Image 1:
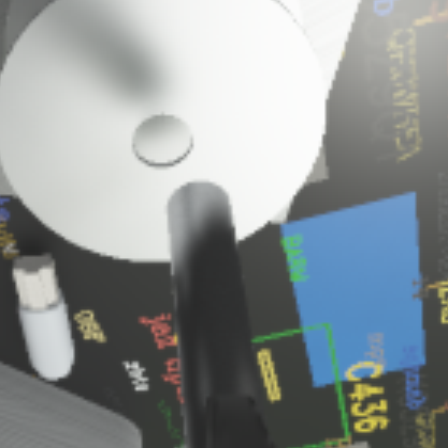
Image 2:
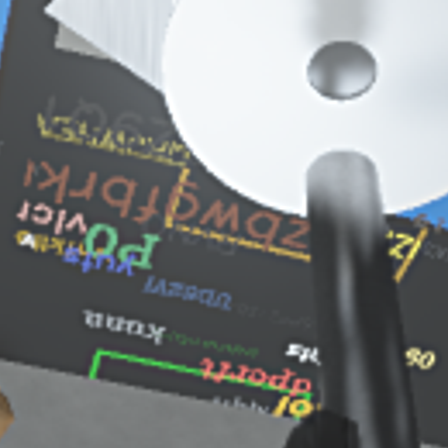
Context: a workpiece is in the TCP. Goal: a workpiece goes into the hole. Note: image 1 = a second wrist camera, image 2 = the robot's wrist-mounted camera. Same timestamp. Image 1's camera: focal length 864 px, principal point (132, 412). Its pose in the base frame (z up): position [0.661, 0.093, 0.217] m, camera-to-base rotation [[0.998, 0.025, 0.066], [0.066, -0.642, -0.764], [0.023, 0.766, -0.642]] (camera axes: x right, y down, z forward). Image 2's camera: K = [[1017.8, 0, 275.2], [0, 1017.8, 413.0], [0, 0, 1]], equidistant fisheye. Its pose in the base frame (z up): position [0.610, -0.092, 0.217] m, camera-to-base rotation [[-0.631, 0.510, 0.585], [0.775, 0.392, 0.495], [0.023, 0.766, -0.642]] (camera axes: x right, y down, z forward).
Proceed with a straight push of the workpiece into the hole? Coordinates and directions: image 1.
Not yet. Shift the workpiece 6.2 mm to the left and 1.2 mm further from the camera. Then push it straight in.
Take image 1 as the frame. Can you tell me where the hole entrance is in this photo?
(162, 141)
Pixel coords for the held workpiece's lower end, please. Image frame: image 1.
(198, 207)
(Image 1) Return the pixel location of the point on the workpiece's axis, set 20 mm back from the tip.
(206, 272)
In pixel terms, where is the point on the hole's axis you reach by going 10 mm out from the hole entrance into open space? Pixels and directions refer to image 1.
(164, 167)
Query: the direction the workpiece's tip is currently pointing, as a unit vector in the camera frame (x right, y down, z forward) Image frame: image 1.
[-0.02, -0.77, 0.64]
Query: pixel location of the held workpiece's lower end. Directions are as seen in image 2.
(341, 179)
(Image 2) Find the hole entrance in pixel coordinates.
(342, 71)
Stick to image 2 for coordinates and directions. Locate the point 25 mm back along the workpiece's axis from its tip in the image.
(353, 274)
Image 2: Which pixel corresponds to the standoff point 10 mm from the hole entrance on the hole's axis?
(346, 98)
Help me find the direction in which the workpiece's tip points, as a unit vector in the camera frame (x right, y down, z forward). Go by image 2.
[-0.02, -0.77, 0.64]
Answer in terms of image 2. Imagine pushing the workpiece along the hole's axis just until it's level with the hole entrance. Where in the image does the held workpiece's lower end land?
(331, 97)
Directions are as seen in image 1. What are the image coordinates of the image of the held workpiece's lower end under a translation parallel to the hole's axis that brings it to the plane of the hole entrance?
(189, 133)
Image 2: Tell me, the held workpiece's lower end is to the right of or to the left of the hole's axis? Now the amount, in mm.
2.7 mm left
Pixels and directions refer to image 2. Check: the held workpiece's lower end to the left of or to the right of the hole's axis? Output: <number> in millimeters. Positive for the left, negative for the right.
+2.7
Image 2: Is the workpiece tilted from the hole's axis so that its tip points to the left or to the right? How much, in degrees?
0°
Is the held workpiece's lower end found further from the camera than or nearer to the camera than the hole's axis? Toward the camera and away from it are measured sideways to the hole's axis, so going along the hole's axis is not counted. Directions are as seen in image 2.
Further
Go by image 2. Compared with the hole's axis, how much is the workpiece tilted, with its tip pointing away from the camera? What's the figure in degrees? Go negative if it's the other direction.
0
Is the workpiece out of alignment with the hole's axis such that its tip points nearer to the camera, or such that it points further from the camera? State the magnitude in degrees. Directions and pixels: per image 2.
0°
